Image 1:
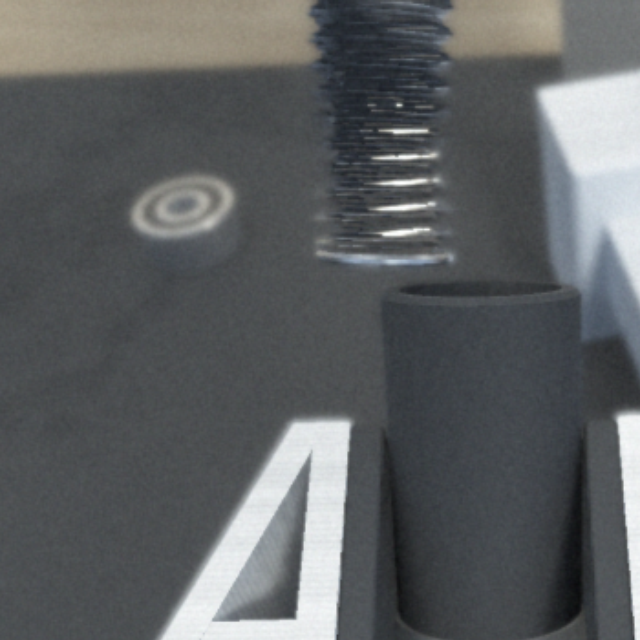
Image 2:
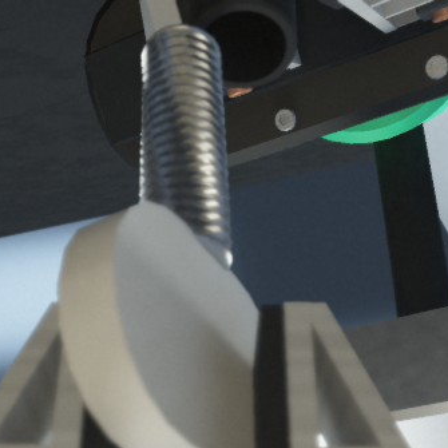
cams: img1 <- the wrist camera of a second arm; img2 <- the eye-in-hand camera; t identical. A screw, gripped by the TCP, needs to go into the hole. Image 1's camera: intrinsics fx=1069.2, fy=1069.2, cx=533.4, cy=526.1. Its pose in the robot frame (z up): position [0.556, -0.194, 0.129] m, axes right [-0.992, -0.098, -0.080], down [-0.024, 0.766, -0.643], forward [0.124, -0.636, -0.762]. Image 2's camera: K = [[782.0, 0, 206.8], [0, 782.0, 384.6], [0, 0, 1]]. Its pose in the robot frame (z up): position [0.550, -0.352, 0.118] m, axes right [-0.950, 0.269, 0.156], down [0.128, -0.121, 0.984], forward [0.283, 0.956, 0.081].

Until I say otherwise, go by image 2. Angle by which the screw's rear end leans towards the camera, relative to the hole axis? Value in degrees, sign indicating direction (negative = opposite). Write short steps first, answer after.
Leading end at (181, 56)
50 mm back along its center line: (189, 423)
If it were straight, that would be at (169, 427)
The difference has a component of 3.5 px nearer to the camera
At about 4.08 px/mm, that's 3.5 / 4.08 = 0.9 mm
Its rear end leans asin(0.9 / 50) = 1° that way, so its leading end points further from the camera
=> 1

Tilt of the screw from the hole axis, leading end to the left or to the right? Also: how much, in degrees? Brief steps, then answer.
Leading end at (181, 56)
50 mm back along its center line: (189, 423)
If it were straight, that would be at (169, 427)
The difference has a component of 20.8 px to the right
At about 10.43 px/mm, that's 20.8 / 10.43 = 2.0 mm
Its rear end leans asin(2.0 / 50) = 2° that way, so its leading end points to the left
=> left, 2°
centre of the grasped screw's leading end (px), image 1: (385, 262)
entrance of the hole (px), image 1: (480, 288)
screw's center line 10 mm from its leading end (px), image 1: (382, 109)
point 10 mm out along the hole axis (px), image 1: (476, 130)
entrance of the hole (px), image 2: (242, 48)
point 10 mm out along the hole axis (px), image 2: (243, 107)
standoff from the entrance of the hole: 1.6 mm
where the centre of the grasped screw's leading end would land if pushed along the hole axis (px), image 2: (181, 47)
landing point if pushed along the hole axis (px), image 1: (386, 285)
